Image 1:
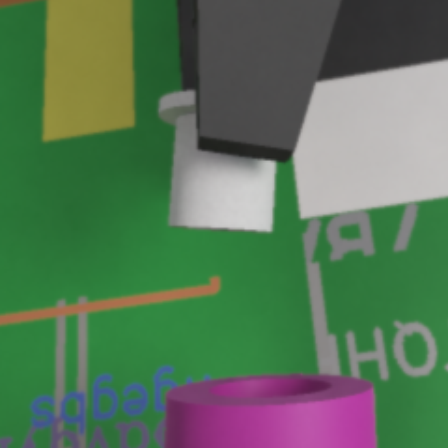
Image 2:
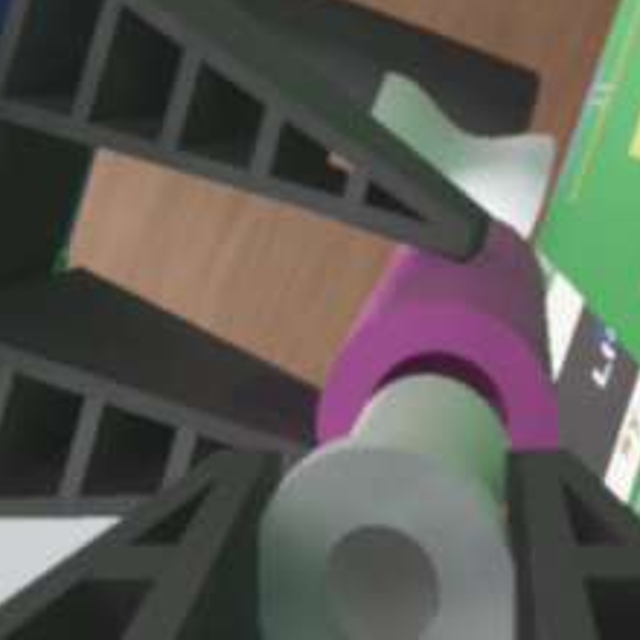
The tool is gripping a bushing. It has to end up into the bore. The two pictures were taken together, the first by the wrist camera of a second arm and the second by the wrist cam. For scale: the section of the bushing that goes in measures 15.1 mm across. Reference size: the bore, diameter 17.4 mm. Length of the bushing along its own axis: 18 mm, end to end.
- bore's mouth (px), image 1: [271, 387]
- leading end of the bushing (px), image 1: [220, 229]
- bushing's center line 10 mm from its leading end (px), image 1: [225, 162]
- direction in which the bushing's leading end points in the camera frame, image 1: [-0.05, 0.99, -0.11]
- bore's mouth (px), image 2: [436, 426]
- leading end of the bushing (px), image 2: [430, 456]
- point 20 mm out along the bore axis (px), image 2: [417, 519]
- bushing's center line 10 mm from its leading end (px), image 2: [406, 520]
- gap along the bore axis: 0.023 m
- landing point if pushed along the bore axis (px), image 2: [450, 366]
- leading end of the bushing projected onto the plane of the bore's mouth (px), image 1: [220, 388]
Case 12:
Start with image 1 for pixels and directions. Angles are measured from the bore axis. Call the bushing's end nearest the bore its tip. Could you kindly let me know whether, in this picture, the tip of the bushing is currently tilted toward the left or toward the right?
The tip is tilted toward the left.
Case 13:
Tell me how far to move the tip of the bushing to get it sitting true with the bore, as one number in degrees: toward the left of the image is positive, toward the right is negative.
-4°
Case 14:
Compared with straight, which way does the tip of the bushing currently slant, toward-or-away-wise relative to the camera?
Away from the camera
